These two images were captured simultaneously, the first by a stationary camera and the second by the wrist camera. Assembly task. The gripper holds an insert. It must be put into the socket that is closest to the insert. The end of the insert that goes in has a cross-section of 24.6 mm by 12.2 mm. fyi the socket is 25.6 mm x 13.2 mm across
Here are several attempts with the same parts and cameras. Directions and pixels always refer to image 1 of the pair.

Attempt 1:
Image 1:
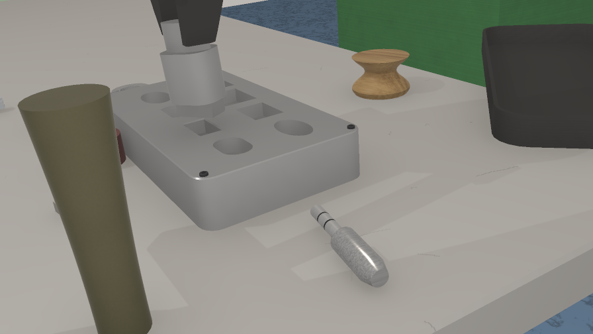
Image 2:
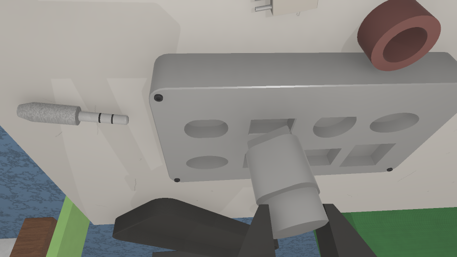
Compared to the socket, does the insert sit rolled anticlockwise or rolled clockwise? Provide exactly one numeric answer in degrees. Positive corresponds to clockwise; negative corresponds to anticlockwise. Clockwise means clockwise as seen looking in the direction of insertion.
-29.9

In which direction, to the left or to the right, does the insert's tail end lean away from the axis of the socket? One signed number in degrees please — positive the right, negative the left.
-2.6

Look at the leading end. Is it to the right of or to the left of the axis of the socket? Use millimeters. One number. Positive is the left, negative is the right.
-1
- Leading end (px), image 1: (201, 113)

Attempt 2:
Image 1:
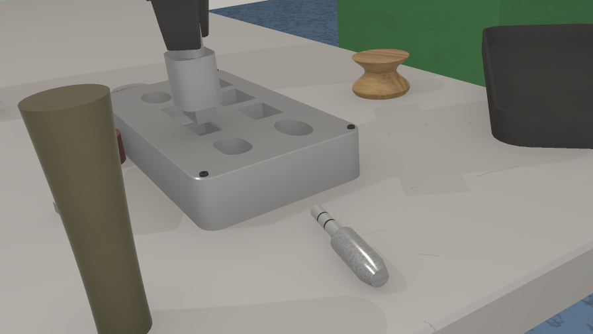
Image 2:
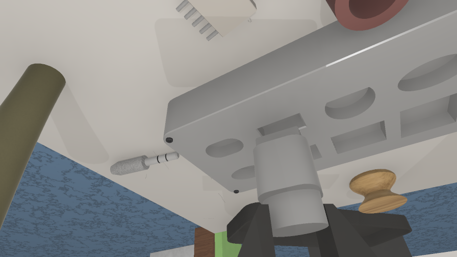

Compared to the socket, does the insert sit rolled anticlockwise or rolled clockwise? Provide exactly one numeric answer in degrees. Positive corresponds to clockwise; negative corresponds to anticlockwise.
3.3

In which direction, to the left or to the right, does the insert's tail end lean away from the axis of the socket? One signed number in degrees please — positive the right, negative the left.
-0.9

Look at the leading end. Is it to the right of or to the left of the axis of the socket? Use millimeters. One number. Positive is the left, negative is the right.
0
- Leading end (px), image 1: (200, 116)

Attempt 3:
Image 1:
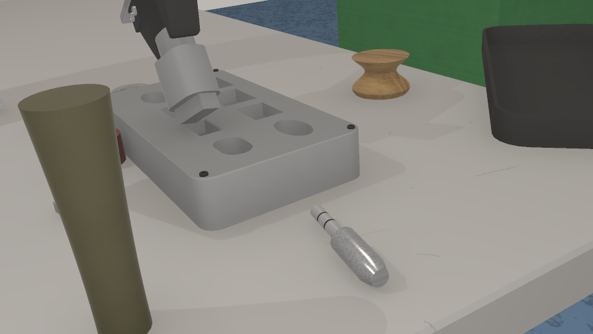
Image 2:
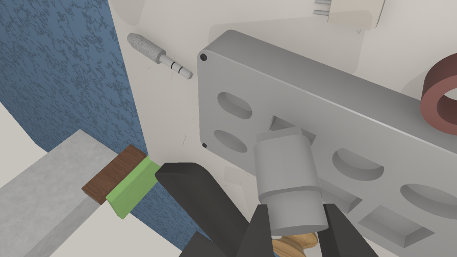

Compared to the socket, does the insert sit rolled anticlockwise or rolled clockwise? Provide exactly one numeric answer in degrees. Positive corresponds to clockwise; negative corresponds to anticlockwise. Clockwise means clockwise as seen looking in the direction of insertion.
-19.9

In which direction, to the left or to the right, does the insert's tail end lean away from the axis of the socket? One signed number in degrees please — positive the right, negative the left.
-8.8

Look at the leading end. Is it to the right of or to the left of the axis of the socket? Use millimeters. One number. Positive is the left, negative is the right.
1
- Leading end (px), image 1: (199, 116)
